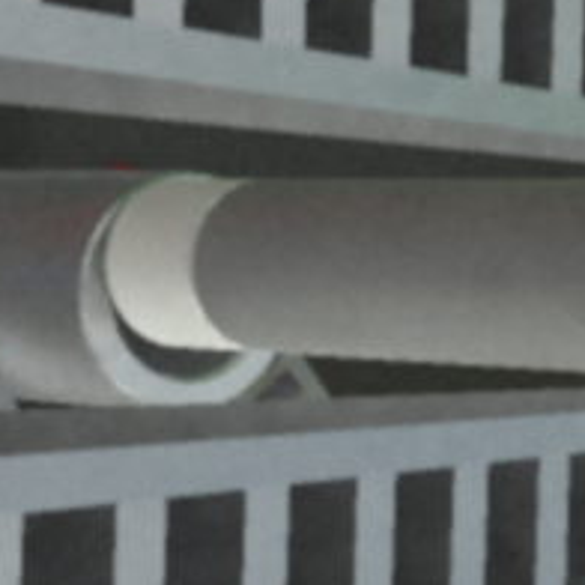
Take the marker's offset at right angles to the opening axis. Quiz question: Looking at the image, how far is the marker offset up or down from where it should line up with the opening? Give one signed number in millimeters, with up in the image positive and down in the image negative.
+3.4 mm
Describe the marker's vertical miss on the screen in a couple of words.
Too far up
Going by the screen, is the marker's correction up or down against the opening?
The correction is down on the screen.
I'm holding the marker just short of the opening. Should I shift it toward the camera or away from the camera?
I should shift it away from the camera.
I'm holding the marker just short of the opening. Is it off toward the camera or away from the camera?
It's off toward the camera.
